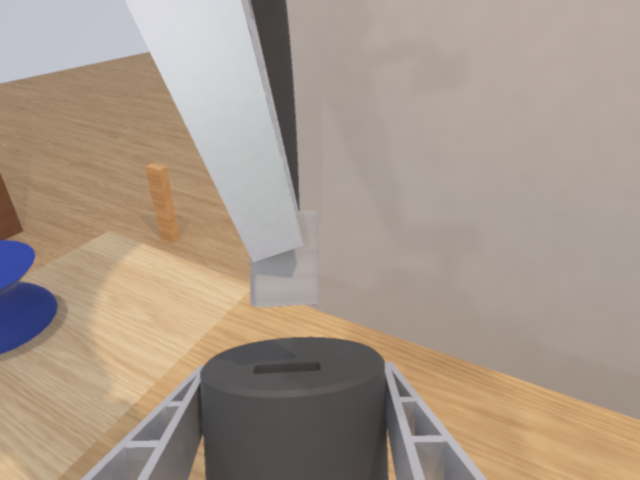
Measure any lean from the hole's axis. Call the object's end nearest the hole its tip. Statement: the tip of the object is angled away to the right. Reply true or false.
false
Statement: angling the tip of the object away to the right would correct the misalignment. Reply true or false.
true
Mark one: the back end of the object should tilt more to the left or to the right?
left
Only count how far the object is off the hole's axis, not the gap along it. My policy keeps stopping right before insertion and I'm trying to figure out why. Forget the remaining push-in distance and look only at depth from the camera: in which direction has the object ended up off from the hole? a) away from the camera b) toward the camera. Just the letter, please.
b
